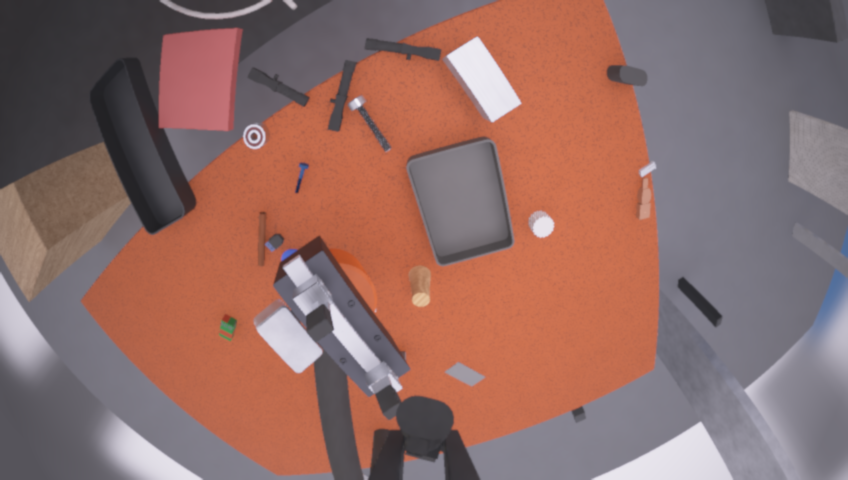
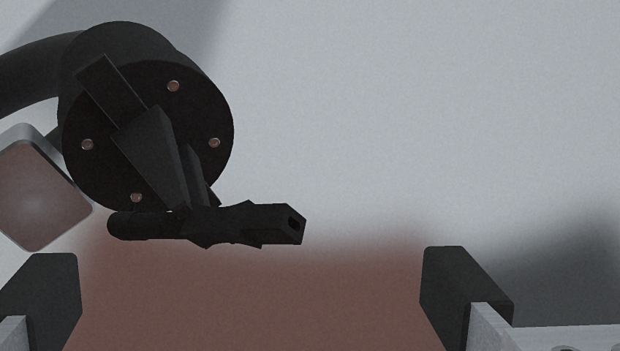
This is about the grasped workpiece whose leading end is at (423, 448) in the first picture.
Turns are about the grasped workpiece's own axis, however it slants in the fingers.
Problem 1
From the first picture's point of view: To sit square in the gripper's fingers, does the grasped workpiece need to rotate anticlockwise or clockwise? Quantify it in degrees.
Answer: Anticlockwise, 16°

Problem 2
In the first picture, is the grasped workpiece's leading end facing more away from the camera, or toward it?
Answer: Away
